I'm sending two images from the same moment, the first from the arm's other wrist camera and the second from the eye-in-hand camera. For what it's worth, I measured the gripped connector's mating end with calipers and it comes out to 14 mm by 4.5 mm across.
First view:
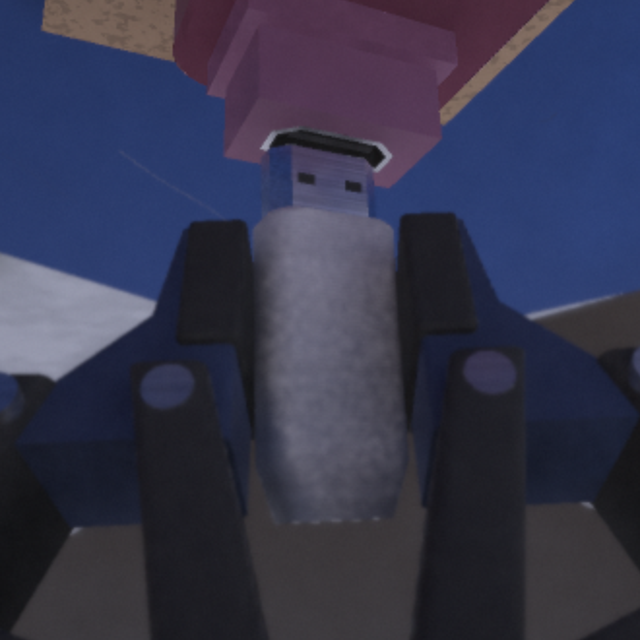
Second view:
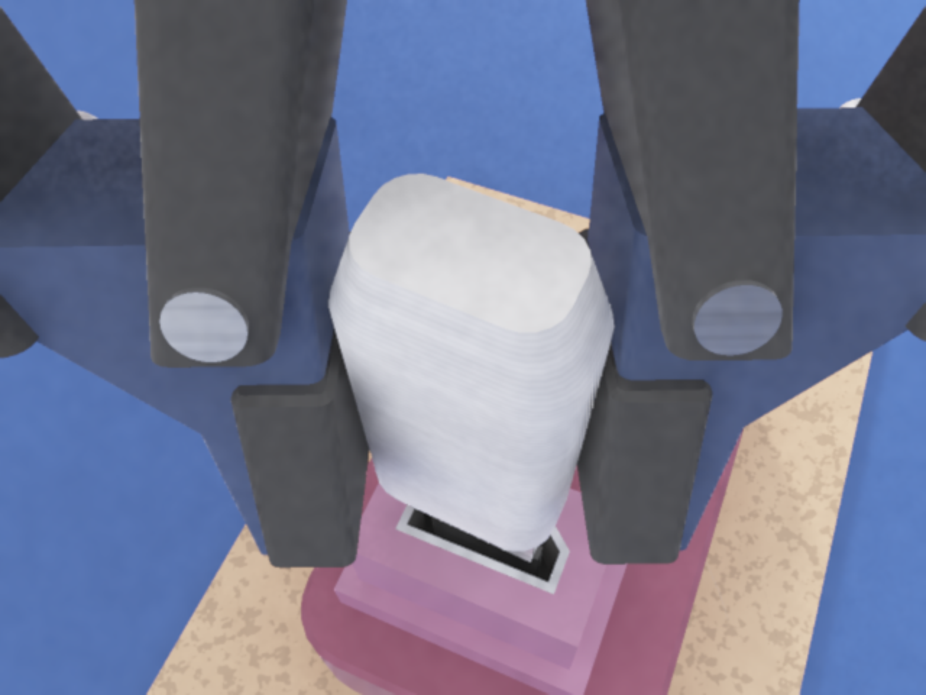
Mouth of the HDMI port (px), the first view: (331, 147)
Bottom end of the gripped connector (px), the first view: (321, 158)
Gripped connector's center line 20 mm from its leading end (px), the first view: (327, 315)
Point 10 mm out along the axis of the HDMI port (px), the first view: (333, 220)
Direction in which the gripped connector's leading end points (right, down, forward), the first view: [-0.05, -0.95, 0.30]
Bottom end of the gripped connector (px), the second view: (472, 510)
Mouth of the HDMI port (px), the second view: (486, 529)
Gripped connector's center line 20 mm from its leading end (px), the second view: (471, 424)
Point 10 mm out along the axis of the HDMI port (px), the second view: (485, 489)
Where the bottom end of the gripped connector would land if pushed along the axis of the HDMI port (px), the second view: (473, 517)
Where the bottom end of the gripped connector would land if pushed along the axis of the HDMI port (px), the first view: (320, 143)
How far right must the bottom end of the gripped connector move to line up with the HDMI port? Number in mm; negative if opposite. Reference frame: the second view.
1
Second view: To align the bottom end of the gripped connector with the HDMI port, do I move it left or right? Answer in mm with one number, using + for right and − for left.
1
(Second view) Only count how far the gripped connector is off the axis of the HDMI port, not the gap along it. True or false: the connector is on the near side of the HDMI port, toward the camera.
False
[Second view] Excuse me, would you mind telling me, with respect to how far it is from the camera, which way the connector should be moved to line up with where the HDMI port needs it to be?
Nearer the camera
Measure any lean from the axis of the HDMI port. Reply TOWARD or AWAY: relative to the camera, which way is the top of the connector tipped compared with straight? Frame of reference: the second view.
TOWARD
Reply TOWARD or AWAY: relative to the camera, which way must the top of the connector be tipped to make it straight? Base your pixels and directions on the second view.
AWAY
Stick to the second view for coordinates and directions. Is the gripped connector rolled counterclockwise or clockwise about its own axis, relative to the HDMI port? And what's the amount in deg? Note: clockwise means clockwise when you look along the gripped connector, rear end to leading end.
2° clockwise
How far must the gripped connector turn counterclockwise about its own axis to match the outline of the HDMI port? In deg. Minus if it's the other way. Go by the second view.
2
